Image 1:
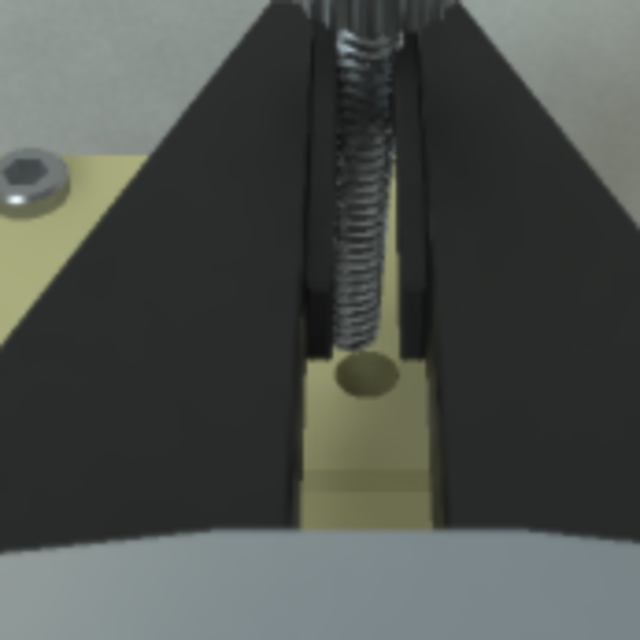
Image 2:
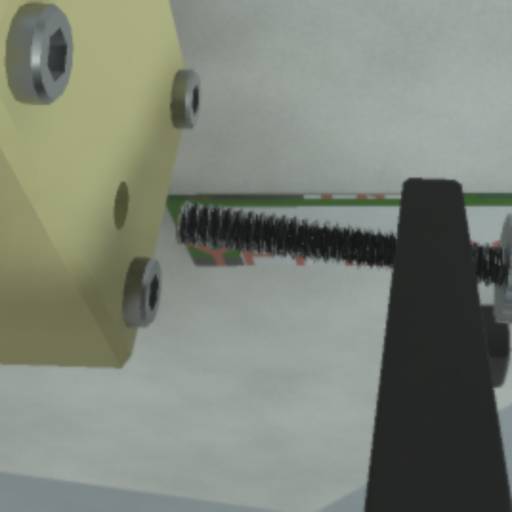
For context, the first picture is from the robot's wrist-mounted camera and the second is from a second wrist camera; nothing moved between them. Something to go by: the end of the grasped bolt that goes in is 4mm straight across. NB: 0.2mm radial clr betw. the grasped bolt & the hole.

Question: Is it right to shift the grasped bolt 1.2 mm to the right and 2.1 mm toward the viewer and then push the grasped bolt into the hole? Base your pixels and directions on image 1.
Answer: Not yet. That move goes the wrong way. Swing the grasped bolt's rear end 3° to the left and 5° away from the viewer, pivoting on its leading end. Shift the grasped bolt 1.2 mm to the right and 2.1 mm away from the viewer. Then guide it straight in.
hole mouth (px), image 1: [366, 374]
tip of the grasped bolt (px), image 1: [349, 331]
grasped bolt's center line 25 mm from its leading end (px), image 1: [369, 39]
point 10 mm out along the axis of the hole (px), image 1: [367, 264]
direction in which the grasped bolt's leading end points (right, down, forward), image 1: [-0.05, 0.81, 0.59]
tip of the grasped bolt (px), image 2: [181, 222]
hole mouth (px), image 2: [121, 205]
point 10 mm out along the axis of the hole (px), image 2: [230, 209]
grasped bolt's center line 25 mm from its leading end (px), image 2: [457, 260]
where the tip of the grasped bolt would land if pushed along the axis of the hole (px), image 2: [113, 219]
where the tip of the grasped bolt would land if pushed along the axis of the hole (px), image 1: [349, 397]
